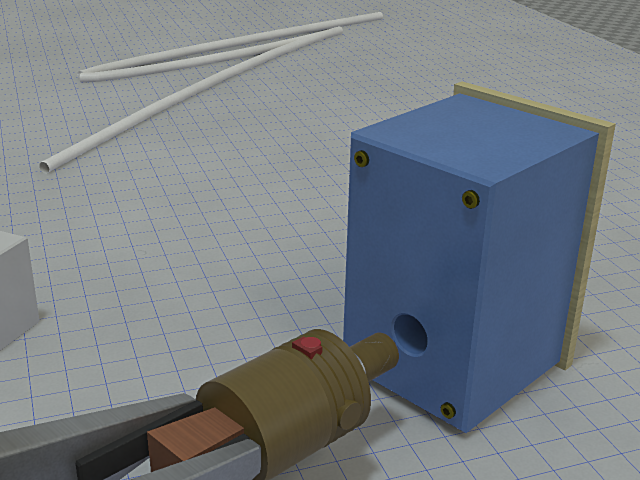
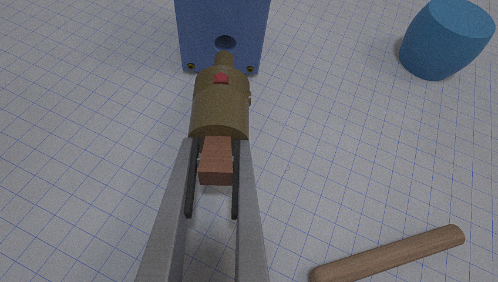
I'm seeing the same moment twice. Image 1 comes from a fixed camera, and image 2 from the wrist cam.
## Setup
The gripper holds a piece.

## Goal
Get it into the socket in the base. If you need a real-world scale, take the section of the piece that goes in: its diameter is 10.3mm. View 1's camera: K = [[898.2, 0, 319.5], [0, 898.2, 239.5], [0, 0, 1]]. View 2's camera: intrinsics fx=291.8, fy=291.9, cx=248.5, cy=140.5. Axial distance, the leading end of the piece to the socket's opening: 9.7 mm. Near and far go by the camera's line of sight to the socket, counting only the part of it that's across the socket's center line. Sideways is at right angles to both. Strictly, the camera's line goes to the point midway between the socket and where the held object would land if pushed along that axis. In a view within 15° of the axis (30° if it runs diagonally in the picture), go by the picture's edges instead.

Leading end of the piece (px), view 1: (385, 349)
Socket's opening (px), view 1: (409, 335)
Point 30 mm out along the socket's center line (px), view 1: (333, 381)
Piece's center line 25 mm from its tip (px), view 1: (317, 387)
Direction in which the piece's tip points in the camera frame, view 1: [0.72, -0.29, 0.63]
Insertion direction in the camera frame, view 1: [0.70, -0.32, 0.64]
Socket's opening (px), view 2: (225, 44)
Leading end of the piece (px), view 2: (224, 57)
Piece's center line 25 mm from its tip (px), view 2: (221, 93)
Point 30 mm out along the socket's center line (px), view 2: (224, 86)
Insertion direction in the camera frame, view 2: [-0.03, -0.85, 0.52]
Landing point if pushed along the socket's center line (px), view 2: (224, 45)
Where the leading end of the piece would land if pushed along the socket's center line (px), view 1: (408, 335)

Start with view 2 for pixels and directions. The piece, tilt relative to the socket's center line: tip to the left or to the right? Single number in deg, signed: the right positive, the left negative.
2

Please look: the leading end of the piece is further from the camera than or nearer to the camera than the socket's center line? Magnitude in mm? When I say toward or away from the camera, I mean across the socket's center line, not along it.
0.4 mm further

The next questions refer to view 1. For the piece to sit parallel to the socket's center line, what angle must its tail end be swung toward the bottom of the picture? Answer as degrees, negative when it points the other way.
2

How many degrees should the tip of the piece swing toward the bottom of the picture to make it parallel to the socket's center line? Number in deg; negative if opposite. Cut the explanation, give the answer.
-2
